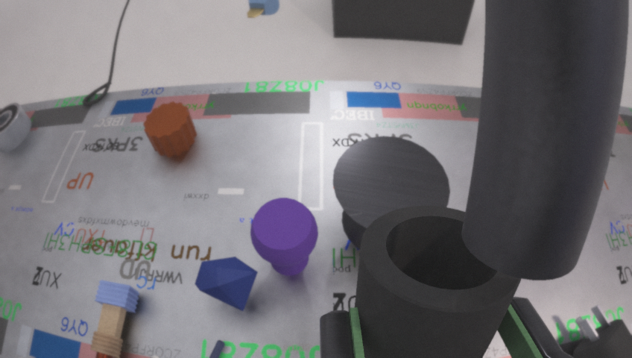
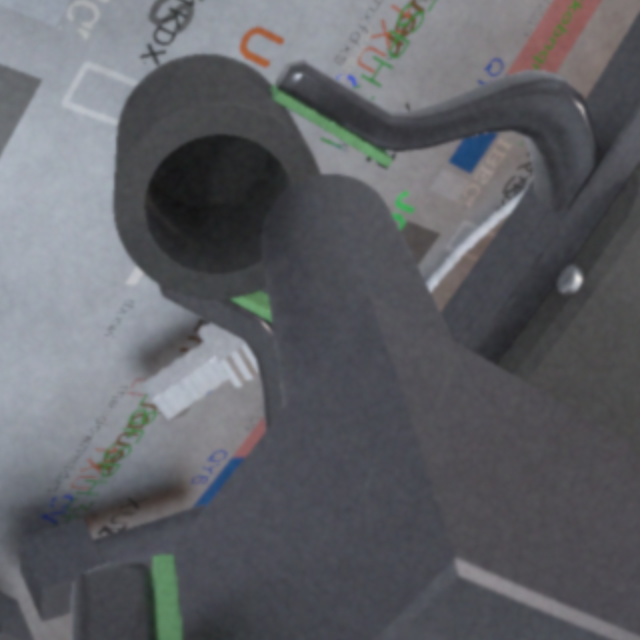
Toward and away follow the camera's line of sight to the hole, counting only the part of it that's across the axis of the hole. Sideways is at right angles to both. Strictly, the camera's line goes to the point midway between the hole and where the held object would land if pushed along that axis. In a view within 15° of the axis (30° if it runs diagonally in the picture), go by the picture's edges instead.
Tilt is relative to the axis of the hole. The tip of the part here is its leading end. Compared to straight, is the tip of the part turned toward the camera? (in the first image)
Yes
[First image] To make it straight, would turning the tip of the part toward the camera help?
No
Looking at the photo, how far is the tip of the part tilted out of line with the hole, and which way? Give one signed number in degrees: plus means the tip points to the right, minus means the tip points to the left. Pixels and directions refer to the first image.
3.1°
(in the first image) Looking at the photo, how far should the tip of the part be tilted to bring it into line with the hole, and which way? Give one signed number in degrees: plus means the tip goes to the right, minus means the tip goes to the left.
-3.1°
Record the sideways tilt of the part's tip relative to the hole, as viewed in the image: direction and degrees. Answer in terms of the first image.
Right, 3.1°
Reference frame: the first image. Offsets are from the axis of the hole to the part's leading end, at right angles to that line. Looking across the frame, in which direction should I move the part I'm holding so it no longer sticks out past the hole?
To the left.
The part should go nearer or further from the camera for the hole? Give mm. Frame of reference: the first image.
Further, 7.2 mm.
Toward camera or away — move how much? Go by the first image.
7.2 mm away from the camera.
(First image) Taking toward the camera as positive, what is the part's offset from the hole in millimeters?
7.2 mm
